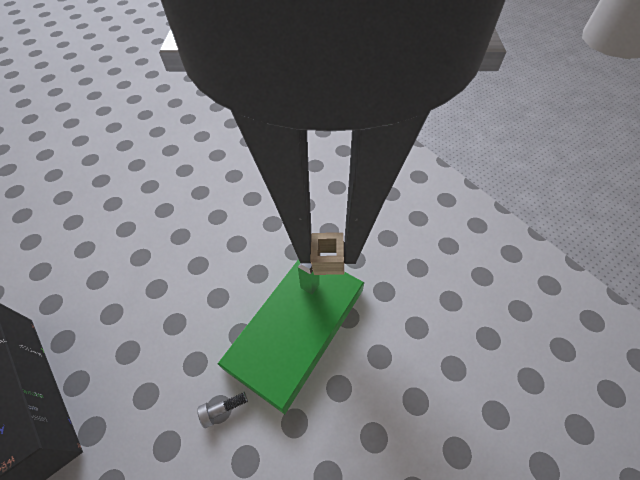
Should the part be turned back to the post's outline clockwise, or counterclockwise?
clockwise

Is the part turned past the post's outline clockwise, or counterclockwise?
counterclockwise

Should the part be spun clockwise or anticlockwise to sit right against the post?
clockwise

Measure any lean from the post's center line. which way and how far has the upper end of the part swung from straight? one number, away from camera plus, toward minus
-7°

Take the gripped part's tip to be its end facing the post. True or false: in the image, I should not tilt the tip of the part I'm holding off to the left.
False

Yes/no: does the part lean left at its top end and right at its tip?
yes

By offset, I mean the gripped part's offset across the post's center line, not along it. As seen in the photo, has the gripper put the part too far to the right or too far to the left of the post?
It has put it too far to the right.

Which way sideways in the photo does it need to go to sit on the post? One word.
left

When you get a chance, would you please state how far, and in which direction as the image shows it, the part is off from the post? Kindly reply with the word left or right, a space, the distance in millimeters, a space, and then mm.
right 11 mm
